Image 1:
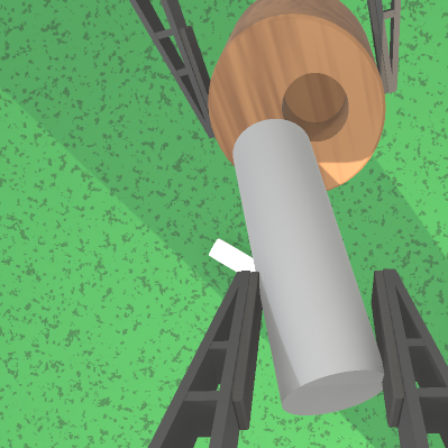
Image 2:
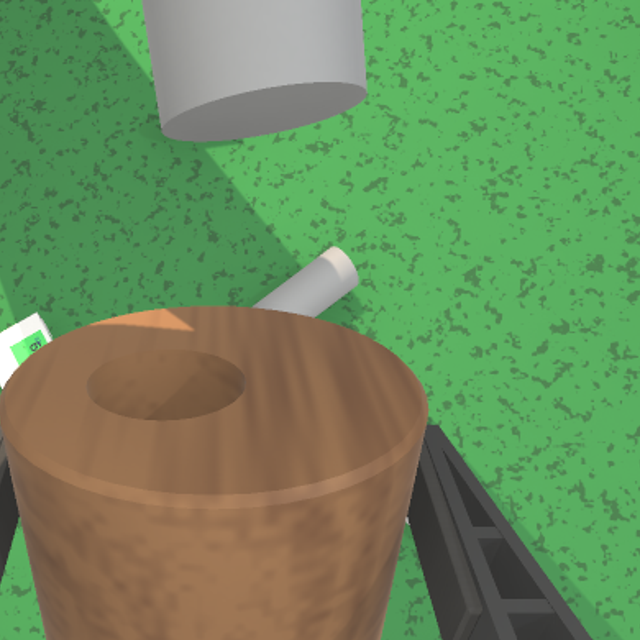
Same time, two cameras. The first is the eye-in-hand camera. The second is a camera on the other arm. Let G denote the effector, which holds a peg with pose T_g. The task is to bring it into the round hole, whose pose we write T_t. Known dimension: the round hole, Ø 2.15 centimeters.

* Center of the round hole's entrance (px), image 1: x=315, y=109
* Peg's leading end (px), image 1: x=272, y=153
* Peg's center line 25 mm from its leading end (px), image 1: x=290, y=222
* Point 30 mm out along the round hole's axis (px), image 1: x=316, y=150
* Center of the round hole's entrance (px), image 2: x=166, y=381
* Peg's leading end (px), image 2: x=262, y=115
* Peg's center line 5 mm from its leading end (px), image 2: x=256, y=60
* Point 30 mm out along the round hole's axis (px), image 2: x=155, y=130
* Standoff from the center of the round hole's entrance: 3.2 cm
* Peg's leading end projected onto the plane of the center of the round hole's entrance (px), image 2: x=252, y=390
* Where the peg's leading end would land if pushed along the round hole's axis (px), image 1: x=278, y=109
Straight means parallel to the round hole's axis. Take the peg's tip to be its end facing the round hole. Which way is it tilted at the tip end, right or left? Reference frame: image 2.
right
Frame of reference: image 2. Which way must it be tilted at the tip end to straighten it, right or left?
left
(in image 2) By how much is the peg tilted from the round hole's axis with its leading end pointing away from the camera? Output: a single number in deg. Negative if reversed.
-18
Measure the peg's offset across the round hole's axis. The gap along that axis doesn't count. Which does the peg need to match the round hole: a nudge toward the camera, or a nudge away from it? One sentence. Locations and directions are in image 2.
It needs a nudge away from the camera.
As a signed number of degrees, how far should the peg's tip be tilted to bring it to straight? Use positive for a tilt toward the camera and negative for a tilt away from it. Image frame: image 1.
-14°
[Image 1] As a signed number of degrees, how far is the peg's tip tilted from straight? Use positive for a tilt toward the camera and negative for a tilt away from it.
+14°
